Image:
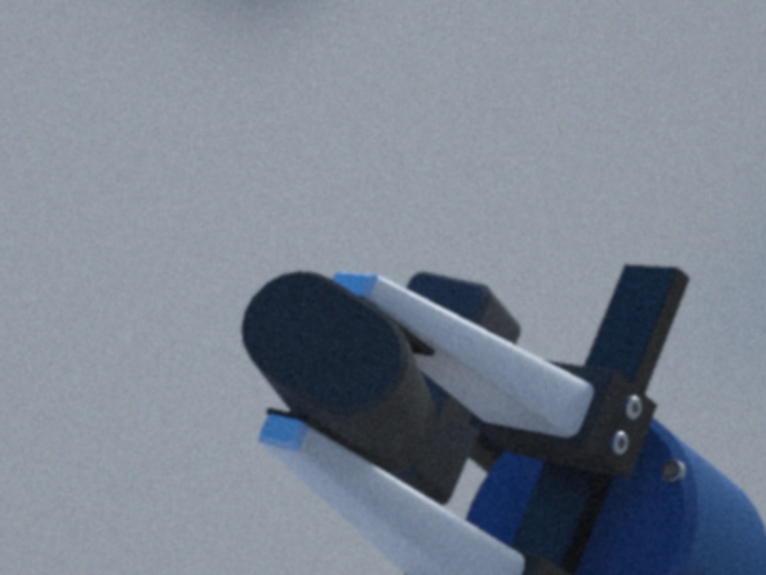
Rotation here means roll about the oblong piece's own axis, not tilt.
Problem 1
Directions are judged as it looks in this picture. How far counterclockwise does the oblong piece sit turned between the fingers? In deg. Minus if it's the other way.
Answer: -12
